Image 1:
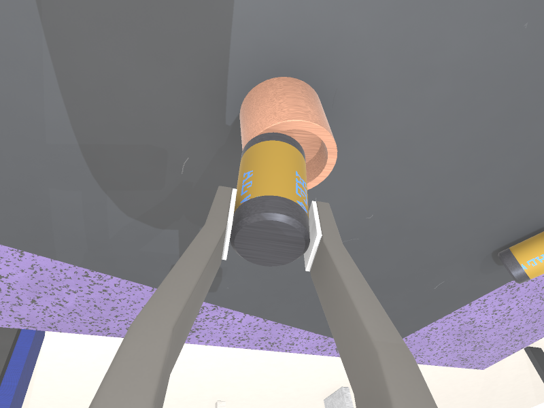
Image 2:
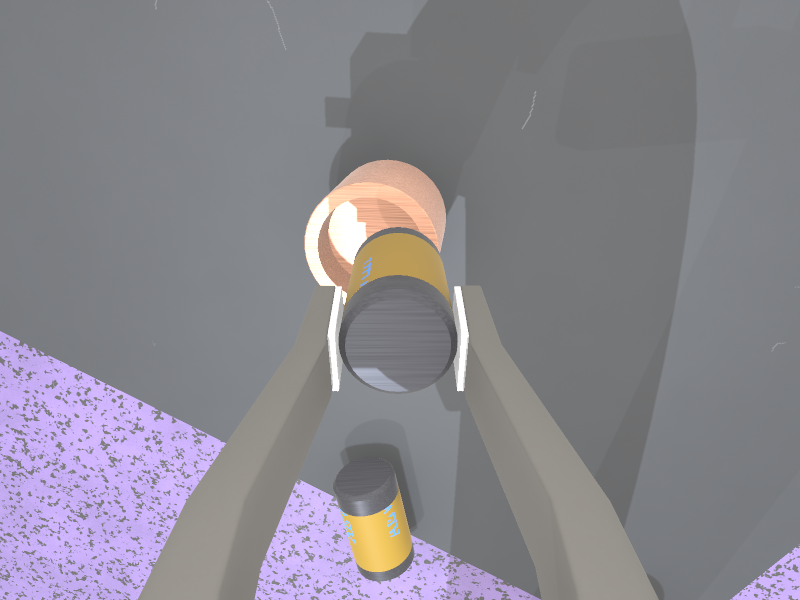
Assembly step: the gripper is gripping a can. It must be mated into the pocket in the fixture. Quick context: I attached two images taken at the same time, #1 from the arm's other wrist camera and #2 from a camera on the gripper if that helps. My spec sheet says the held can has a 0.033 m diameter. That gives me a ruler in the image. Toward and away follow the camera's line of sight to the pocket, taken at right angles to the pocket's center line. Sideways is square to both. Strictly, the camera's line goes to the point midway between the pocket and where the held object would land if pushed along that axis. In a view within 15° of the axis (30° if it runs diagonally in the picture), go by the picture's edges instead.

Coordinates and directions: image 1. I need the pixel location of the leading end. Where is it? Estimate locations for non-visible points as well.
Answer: (273, 157)
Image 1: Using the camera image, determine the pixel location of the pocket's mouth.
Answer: (290, 160)
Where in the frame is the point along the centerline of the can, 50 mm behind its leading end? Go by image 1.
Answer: (270, 228)
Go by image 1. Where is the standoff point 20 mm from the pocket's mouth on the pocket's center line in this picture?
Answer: (296, 185)
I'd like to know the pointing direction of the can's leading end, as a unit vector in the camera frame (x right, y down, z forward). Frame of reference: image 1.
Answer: [0.03, -0.69, 0.72]
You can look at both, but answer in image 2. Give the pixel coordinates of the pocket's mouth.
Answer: (370, 250)
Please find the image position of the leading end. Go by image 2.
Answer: (398, 268)
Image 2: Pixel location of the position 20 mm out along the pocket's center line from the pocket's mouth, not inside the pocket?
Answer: (359, 269)
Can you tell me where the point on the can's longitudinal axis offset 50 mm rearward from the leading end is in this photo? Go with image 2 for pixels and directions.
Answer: (398, 331)
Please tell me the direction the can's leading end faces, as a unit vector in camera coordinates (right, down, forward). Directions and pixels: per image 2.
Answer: [0.00, -0.41, 0.91]
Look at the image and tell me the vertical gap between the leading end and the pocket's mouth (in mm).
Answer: 4 mm
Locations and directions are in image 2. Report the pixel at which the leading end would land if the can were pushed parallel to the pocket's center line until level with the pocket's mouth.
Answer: (399, 264)
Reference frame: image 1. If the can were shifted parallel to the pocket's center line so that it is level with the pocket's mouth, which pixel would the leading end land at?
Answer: (272, 152)
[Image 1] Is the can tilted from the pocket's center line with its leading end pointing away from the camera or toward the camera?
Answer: Away
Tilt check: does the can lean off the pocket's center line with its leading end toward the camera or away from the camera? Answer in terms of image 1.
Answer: Away
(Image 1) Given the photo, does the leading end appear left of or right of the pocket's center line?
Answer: Left
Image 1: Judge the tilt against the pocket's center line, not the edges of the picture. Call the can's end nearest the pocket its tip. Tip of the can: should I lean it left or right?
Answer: Left.
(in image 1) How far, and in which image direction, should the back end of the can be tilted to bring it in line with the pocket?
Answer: 7° to the right
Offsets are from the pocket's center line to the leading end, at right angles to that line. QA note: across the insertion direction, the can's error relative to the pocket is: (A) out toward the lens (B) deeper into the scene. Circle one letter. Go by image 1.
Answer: A
